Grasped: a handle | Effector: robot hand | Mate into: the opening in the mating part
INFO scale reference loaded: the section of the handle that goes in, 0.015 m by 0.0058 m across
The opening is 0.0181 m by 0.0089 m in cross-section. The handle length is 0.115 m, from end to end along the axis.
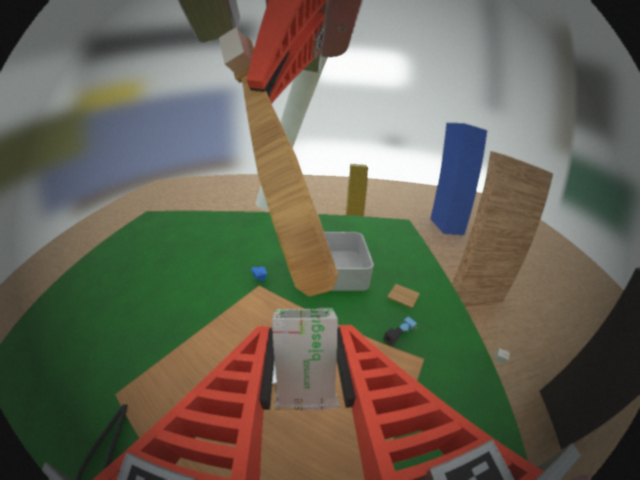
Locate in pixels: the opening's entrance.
[304, 313]
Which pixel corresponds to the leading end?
[320, 291]
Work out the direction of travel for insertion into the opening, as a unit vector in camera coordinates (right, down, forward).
[0.00, 1.00, -0.01]
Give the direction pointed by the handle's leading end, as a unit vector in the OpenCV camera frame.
[0.33, 0.94, 0.01]
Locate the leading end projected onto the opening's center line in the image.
[304, 290]
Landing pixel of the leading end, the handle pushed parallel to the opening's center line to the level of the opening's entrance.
[320, 316]
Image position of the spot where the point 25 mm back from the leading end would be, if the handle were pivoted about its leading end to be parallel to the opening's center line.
[320, 215]
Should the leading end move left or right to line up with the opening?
left
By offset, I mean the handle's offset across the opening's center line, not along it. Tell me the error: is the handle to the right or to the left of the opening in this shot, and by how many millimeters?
To the right, 5.5 millimeters
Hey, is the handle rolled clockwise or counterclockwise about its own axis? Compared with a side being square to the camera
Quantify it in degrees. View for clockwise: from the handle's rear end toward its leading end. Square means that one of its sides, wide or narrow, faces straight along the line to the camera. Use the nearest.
clockwise, 19°
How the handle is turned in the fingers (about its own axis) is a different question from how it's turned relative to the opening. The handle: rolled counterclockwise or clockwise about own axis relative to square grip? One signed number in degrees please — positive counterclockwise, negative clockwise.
-19
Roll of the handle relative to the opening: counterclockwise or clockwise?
clockwise
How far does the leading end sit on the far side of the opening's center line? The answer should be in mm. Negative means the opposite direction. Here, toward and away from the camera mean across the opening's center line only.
-2.9
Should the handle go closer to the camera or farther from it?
Farther
